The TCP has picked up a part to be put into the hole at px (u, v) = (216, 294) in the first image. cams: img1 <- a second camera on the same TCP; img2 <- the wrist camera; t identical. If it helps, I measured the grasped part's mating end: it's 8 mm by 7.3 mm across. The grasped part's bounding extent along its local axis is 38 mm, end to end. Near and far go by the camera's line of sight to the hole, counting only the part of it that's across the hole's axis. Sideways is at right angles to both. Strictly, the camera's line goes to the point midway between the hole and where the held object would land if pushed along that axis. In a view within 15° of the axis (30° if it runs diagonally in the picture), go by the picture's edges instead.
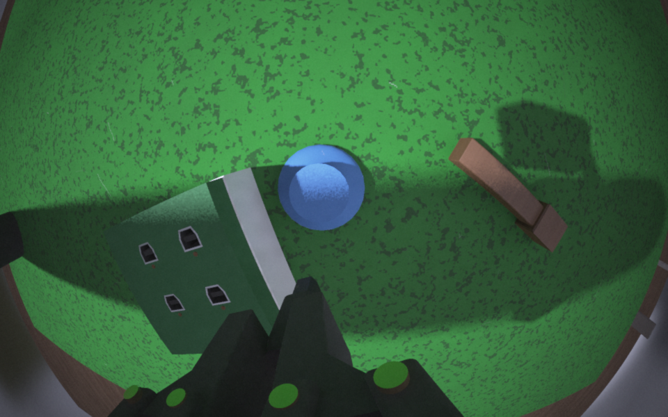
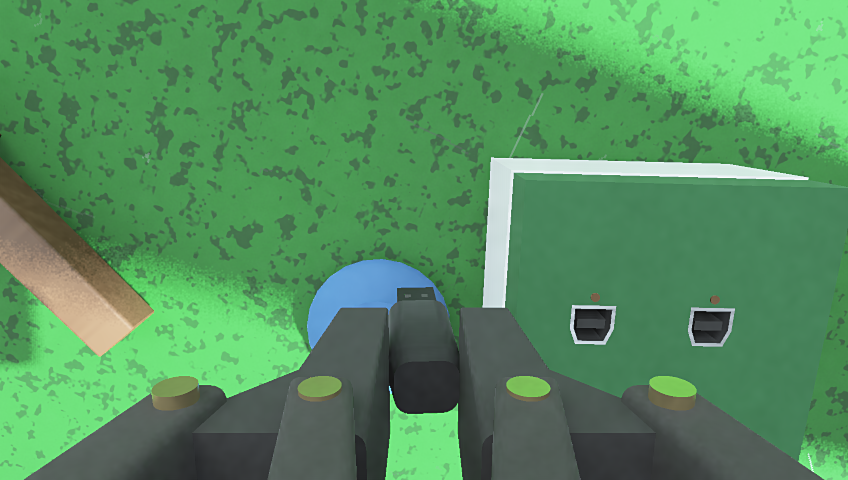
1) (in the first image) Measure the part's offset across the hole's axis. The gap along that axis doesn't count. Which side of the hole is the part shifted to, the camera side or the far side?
The camera side, 26.3 mm.
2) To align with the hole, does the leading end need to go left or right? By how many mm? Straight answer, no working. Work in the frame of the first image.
left, 30.8 mm
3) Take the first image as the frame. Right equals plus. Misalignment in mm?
30.8 mm
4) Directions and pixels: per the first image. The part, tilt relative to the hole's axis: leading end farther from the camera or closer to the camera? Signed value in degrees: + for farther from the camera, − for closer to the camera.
-2
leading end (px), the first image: [308, 285]
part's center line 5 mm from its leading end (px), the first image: [305, 292]
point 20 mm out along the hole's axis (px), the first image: [195, 323]
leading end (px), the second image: [415, 302]
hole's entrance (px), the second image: [592, 324]
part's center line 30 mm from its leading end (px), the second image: [423, 363]
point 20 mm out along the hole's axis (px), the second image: [625, 365]
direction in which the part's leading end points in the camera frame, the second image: [-0.06, -0.23, 0.97]
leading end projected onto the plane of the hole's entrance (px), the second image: [415, 302]
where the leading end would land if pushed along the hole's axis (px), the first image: [308, 285]
